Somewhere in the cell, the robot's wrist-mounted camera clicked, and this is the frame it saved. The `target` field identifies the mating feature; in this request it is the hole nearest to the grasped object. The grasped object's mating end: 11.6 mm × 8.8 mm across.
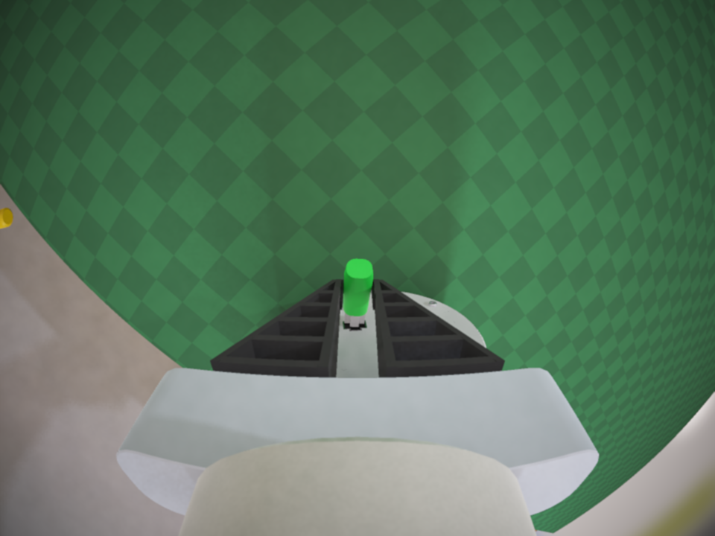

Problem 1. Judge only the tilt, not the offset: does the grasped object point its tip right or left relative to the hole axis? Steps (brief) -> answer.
Tip at (354, 318)
50 mm back along its center line: (359, 271)
If it were straight, that would be at (353, 237)
The difference has a component of 4.9 px right
At about 2.02 px/mm, that's 4.9 / 2.02 = 2.4 mm
Its rear end leans asin(2.4 / 50) = 3° that way, so its tip points left
Answer: Left

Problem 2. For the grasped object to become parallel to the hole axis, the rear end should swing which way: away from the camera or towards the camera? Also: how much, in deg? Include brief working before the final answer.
If it were straight, the grasped object would be seen about 58° from end-on
It's seen about 26° from end-on
Its rear end leans 58 - 26 = 32° towards the camera, so its tip points away from the camera
Answer: Away, 32°

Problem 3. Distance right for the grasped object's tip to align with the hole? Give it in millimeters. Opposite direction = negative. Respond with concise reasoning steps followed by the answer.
Tip at (354, 318), hole at (354, 324)
Gap along the axis ≈ 3.1 mm
Pushed straight in, it lands at (354, 322)
Its miss has a component of 0.3 px left
Scale that way ≈ 1.69 px/mm
Offset = 0.3 / 1.69 = 0.2 mm
Answer: 0.2

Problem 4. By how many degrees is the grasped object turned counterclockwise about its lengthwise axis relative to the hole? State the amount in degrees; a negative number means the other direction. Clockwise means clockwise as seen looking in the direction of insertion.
-6

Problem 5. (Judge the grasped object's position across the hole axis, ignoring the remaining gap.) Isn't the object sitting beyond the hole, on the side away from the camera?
Yes

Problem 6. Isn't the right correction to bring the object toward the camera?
Yes
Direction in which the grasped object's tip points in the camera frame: [-0.05, 0.57, 0.82]
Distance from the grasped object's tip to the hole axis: 2.1 mm
